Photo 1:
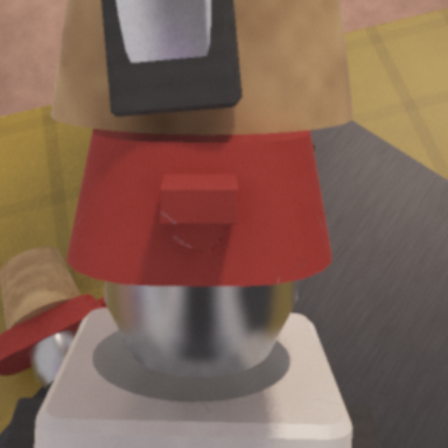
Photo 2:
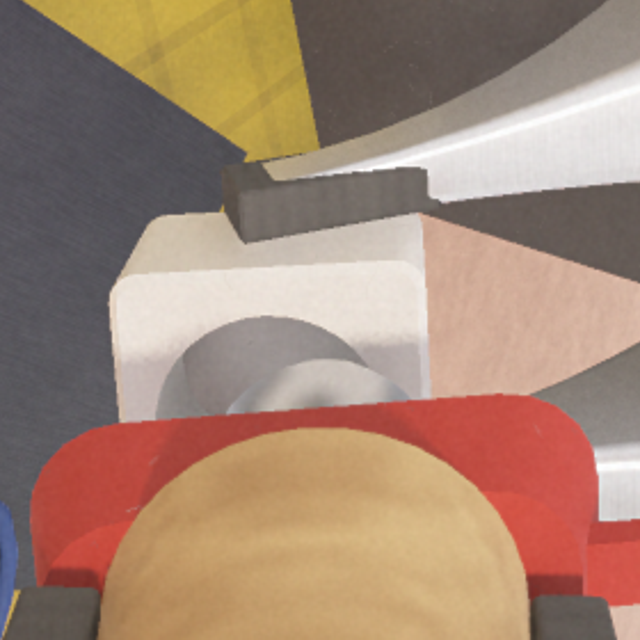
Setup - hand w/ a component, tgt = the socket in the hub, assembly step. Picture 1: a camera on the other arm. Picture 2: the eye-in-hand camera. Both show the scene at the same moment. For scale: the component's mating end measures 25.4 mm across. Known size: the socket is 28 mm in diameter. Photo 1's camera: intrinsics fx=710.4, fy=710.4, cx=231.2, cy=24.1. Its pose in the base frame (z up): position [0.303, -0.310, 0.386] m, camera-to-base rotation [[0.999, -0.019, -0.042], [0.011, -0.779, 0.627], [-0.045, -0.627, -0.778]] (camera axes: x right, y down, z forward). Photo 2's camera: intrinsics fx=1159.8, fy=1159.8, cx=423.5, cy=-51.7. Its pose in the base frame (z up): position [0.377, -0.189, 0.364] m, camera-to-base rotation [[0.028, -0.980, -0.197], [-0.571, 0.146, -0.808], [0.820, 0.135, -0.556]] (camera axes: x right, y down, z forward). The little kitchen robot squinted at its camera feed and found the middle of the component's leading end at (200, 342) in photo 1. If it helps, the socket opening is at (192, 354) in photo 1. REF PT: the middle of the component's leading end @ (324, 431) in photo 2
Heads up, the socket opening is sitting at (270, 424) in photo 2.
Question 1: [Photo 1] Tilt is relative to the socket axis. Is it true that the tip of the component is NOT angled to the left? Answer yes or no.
yes
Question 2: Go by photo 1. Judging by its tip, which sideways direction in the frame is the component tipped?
Right
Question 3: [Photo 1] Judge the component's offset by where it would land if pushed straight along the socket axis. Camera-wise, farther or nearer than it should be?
Nearer
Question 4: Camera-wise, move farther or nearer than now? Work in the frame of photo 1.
Farther
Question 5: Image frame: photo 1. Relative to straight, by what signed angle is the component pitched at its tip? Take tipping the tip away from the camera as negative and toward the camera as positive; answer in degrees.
-2°
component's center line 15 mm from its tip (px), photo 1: (202, 229)
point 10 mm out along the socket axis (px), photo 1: (195, 282)
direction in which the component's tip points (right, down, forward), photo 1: [-0.01, 1.00, -0.01]
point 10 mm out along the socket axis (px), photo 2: (261, 472)
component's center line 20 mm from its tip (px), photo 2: (319, 546)
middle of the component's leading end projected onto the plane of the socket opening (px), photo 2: (326, 412)
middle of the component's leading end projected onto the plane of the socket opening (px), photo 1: (199, 376)
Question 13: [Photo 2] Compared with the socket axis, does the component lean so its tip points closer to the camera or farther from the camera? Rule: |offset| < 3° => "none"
none
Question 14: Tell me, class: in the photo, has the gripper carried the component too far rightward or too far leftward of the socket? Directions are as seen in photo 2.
It has carried it too far rightward.
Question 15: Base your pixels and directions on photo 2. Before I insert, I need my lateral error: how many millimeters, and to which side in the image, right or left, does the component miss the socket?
6.5 mm, right
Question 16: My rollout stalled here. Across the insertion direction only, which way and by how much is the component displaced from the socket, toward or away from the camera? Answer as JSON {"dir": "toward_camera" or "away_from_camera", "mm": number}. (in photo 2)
{"dir": "toward_camera", "mm": 2.5}
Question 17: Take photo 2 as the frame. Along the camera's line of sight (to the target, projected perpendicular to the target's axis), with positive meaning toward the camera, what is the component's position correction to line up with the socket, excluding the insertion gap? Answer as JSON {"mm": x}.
{"mm": -2.5}
